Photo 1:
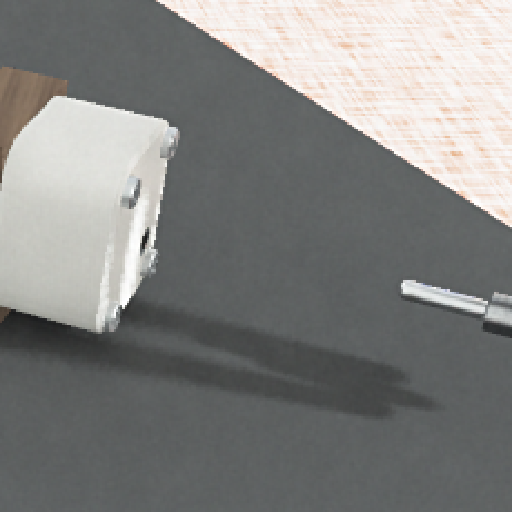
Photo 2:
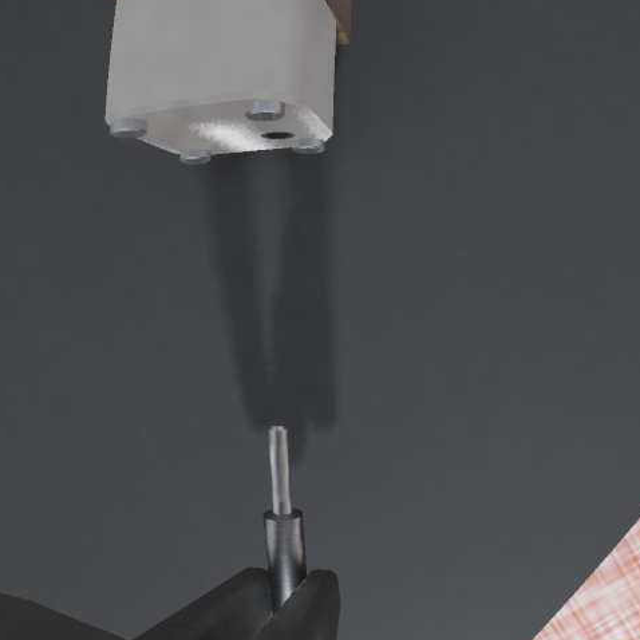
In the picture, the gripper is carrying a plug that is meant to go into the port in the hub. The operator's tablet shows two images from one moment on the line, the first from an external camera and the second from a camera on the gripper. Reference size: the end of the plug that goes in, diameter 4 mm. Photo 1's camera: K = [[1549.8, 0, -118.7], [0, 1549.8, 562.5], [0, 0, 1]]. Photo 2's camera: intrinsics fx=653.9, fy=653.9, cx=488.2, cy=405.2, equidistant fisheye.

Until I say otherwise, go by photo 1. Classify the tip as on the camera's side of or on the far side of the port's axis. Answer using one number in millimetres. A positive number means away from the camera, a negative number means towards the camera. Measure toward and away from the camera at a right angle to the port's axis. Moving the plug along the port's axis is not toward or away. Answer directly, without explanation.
-2.0
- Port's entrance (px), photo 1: [144, 241]
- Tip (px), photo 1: [401, 288]
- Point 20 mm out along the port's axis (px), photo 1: [231, 264]
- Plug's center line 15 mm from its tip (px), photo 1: [473, 307]
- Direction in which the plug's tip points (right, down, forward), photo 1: [-0.89, -0.32, 0.33]
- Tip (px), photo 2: [278, 425]
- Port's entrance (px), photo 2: [278, 135]
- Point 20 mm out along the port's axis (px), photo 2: [277, 236]
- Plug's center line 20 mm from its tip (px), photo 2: [283, 523]
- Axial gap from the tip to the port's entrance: 56.0 mm
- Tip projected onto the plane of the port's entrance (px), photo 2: [272, 130]
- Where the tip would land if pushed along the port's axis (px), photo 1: [147, 224]
